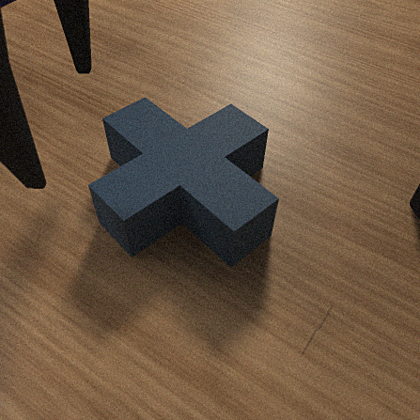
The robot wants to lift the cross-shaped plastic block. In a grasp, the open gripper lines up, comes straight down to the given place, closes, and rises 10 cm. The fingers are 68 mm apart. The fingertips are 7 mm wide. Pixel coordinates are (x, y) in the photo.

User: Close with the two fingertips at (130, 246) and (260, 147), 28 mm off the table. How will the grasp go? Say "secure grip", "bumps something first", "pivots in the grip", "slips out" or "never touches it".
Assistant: never touches it
